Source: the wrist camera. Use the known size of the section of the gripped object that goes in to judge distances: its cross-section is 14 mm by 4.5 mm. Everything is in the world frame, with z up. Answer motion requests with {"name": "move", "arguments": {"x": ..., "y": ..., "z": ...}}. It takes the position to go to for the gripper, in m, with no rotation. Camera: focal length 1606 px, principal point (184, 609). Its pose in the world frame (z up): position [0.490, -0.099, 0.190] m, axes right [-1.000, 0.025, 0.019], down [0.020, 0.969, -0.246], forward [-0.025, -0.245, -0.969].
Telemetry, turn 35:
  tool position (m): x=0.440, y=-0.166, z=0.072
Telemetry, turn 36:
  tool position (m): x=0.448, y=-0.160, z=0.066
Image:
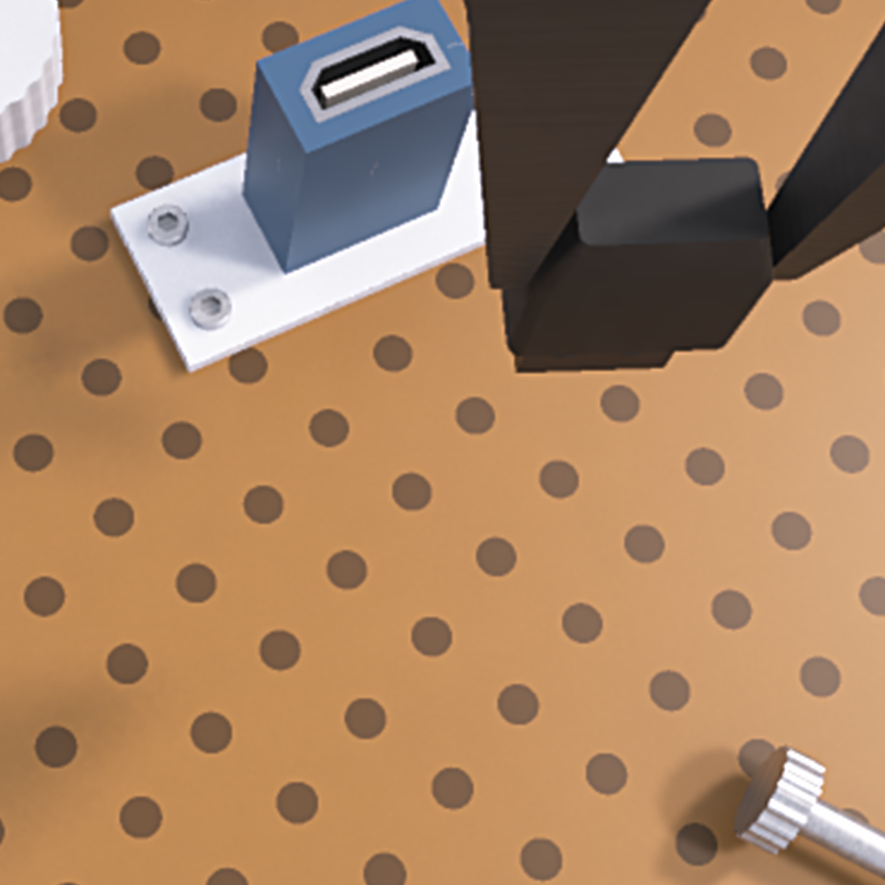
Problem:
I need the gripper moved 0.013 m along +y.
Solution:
{"name": "move", "arguments": {"x": 0.448, "y": -0.147, "z": 0.066}}

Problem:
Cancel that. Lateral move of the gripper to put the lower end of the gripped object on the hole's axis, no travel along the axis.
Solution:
{"name": "move", "arguments": {"x": 0.464, "y": -0.201, "z": 0.066}}
